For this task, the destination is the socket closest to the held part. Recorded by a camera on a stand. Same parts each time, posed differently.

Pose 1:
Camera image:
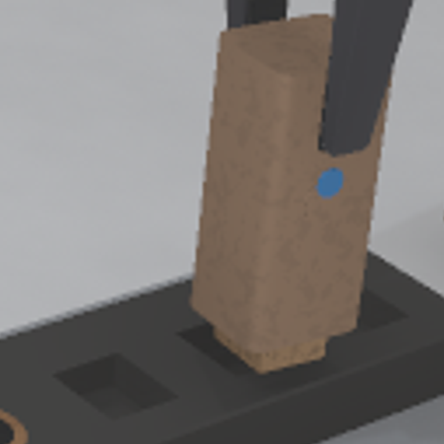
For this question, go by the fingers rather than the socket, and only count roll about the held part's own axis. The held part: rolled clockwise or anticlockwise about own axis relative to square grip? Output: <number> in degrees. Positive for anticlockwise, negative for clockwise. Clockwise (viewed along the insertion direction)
-1

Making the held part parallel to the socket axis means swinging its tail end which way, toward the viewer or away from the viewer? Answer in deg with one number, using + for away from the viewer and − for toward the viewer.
-1

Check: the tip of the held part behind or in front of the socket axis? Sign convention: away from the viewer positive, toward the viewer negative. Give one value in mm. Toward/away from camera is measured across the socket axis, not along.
-1

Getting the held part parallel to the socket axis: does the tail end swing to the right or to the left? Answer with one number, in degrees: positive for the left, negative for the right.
-6
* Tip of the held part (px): [268, 348]
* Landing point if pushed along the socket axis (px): [267, 354]
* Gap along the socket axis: 2 mm

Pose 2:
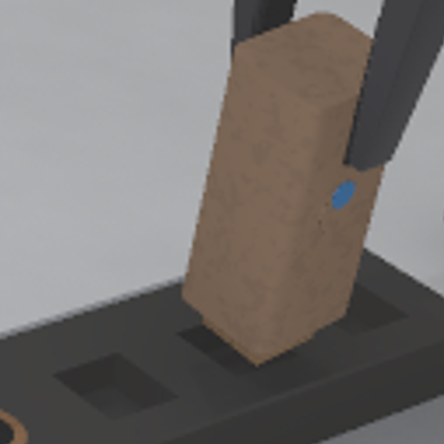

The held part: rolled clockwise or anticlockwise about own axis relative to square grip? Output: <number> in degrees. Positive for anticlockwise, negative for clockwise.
0

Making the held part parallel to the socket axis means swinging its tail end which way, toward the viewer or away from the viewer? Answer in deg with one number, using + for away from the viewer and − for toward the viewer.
9

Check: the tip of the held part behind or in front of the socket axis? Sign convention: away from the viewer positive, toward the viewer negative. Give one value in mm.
0
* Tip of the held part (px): [256, 332]
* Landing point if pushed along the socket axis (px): [252, 348]
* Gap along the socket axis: 5 mm

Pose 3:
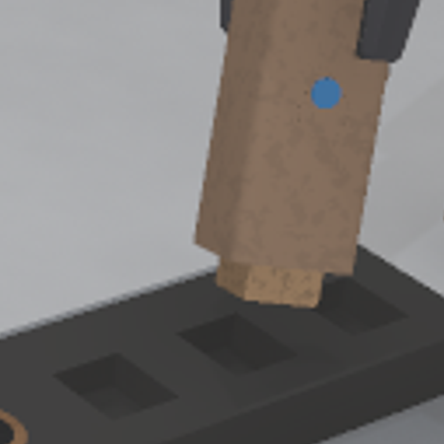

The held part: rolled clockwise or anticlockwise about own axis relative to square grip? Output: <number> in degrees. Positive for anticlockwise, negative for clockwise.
-27

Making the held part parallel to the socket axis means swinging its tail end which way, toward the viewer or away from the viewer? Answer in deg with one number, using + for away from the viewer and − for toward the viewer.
-20

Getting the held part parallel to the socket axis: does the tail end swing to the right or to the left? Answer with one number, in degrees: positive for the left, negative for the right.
-4
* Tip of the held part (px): [265, 296]
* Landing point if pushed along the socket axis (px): [253, 346]
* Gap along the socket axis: 14 mm

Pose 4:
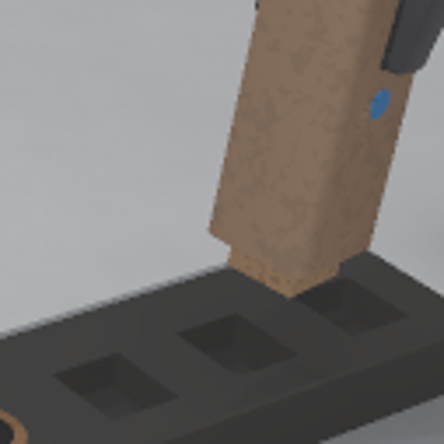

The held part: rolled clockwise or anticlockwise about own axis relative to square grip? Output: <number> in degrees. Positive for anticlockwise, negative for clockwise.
-1

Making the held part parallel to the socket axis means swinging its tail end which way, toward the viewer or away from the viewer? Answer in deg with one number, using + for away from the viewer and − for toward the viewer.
0

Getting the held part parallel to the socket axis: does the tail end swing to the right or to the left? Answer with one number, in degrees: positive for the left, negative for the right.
0
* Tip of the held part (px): [281, 271]
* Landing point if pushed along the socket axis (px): [262, 348]
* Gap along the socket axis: 22 mm

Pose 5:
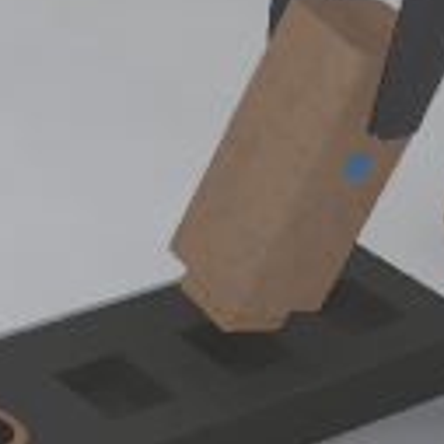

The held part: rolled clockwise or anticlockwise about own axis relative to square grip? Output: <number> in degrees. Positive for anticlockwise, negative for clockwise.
1

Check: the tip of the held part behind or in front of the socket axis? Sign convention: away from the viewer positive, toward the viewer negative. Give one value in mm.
1

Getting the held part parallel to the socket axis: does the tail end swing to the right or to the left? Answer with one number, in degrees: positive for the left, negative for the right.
13
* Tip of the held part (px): [228, 308]
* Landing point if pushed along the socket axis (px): [221, 337]
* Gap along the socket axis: 8 mm

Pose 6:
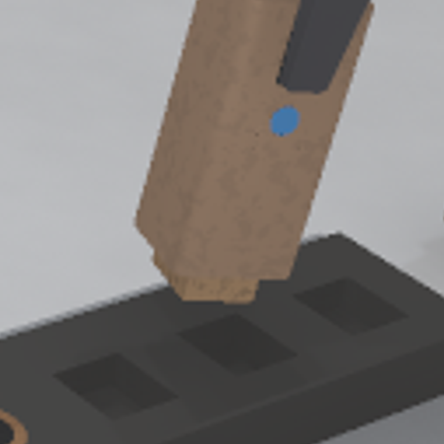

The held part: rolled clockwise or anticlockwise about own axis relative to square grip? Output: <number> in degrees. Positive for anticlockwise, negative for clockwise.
0

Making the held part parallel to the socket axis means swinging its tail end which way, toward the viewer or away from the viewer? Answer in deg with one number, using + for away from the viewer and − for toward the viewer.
-3

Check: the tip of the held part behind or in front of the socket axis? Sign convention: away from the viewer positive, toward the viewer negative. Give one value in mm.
3

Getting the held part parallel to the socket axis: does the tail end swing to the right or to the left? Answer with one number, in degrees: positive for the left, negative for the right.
4
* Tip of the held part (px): [201, 282]
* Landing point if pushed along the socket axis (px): [191, 326]
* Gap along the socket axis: 12 mm

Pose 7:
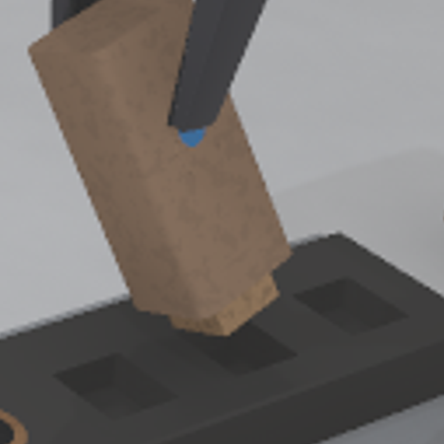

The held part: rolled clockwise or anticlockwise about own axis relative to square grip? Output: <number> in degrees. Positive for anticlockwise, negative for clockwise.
4

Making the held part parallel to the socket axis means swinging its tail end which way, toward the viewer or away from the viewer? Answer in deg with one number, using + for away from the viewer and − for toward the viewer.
0

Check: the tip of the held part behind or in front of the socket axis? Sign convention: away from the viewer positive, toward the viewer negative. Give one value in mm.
-3

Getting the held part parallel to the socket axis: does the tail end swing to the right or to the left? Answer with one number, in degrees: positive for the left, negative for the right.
-31
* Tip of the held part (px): [226, 312]
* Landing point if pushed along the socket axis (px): [218, 345]
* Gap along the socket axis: 9 mm

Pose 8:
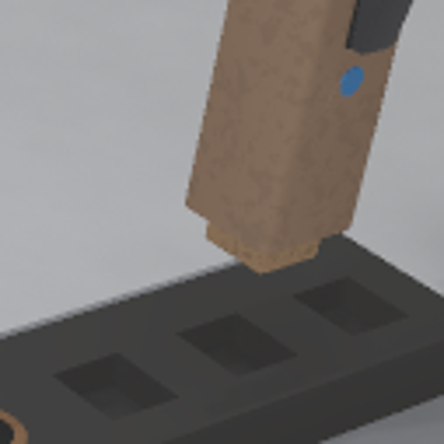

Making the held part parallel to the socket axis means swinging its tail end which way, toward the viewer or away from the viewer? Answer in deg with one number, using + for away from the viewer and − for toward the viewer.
0

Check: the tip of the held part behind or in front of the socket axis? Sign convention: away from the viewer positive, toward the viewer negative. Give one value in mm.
0

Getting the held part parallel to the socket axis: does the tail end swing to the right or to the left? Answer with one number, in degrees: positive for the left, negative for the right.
0
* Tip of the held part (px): [259, 248]
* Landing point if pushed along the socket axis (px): [237, 344]
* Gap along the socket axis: 27 mm
